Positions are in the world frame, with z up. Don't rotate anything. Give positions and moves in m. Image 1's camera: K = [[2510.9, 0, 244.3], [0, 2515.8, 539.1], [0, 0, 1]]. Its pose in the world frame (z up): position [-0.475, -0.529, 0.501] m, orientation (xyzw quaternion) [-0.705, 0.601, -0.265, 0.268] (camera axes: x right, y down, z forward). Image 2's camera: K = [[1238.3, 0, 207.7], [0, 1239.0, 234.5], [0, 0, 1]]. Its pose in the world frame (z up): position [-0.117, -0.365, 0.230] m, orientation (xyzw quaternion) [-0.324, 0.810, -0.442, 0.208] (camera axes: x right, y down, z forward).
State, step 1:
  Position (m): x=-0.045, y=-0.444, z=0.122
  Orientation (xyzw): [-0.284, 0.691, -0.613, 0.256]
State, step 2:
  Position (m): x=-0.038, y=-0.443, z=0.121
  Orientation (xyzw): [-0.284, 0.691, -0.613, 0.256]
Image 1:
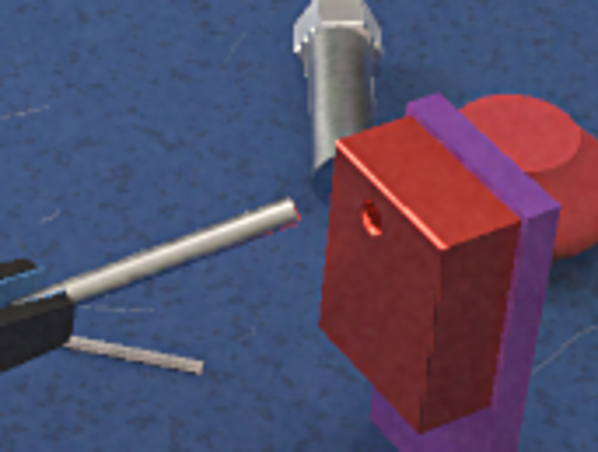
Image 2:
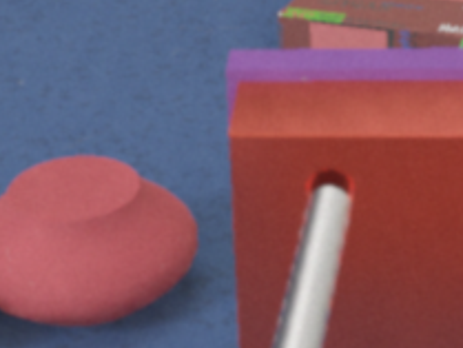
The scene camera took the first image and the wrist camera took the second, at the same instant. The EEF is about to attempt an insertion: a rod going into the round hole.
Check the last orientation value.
[-0.284, 0.691, -0.613, 0.256]
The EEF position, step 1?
x=-0.045, y=-0.444, z=0.122
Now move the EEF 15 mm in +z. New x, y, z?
x=-0.038, y=-0.443, z=0.136
